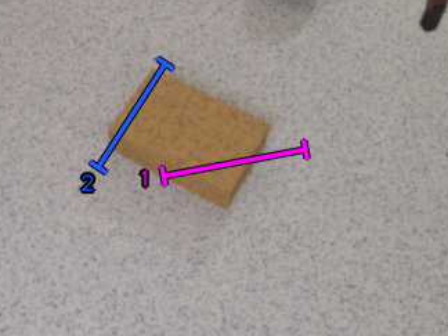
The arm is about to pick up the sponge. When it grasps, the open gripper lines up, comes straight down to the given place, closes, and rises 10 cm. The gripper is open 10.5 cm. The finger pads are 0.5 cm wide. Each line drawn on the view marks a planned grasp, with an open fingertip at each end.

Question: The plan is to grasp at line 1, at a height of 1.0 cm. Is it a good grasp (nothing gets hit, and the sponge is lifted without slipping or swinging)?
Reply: No.
